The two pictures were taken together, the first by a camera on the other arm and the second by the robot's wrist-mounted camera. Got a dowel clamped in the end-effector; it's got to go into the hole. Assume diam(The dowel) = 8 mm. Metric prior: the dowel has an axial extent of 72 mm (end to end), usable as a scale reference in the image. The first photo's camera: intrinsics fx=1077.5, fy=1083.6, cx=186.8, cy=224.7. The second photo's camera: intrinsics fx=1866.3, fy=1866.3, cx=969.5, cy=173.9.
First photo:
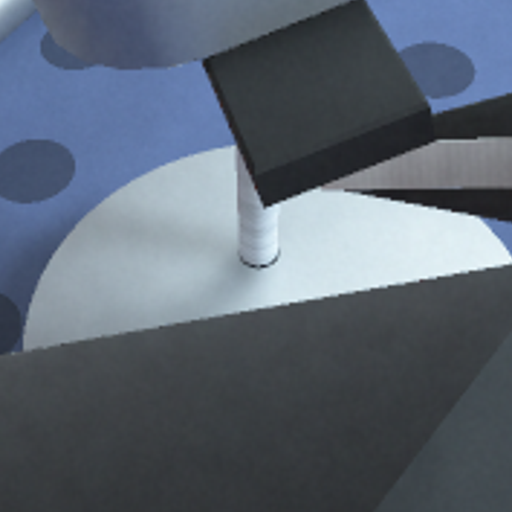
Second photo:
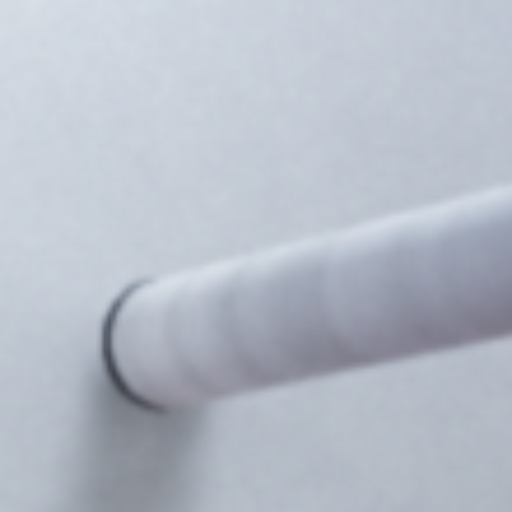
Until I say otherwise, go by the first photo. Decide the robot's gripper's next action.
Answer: It's lined up and straight, so slide it straight in.
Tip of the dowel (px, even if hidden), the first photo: [258, 252]
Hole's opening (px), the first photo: [259, 252]
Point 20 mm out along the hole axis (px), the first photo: [258, 187]
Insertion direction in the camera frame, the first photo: [0.06, 0.64, 0.76]
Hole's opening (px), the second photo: [162, 344]
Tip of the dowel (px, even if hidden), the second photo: [163, 345]
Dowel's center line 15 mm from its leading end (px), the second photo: [328, 305]
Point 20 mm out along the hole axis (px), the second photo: [386, 291]
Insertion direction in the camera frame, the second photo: [-0.85, 0.20, 0.49]
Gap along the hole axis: 0 mm
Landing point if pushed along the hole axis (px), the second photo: [161, 346]
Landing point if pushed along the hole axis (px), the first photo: [258, 252]
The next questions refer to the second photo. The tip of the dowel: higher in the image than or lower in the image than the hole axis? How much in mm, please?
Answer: 0 mm
